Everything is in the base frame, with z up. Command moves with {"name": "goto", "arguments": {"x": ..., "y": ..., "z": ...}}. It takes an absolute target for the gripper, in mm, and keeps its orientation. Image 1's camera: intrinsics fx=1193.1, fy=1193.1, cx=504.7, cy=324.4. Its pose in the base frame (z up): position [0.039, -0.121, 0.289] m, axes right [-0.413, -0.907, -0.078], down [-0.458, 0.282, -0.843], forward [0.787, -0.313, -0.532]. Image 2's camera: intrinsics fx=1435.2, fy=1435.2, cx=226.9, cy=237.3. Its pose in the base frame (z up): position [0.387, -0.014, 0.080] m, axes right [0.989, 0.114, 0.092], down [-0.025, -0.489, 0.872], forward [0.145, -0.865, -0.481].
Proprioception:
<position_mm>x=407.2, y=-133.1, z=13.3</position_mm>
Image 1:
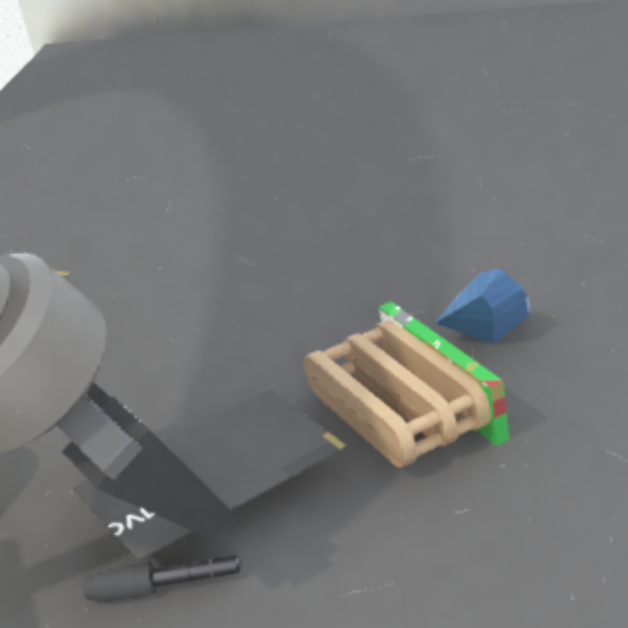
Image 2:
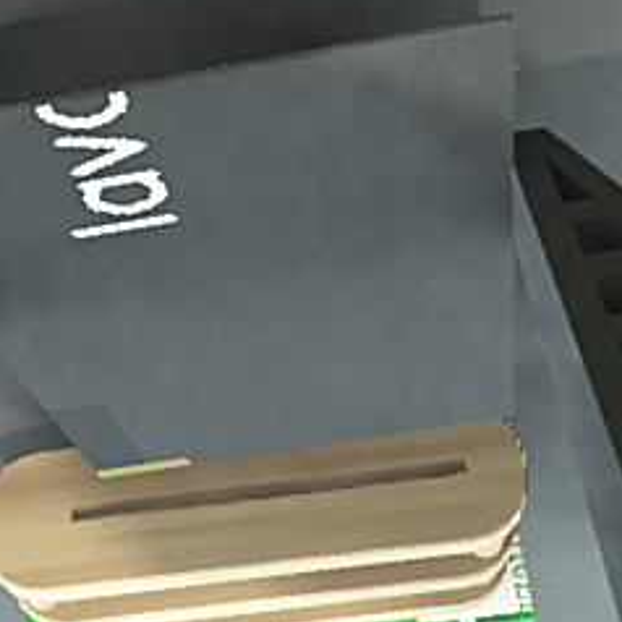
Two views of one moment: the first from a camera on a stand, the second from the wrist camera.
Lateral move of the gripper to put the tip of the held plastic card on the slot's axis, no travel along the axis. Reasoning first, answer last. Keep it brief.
Now at x=407.2, y=-133.1, z=13.3
Move by x=-5.7, y=-1.2, z=0.4
x: 407.2 - 5.7 = 401.5
y: -133.1 - 1.2 = -134.3
z: 13.3 + 0.4 = 13.7
Answer: {"name": "goto", "arguments": {"x": 401.5, "y": -134.3, "z": 13.7}}
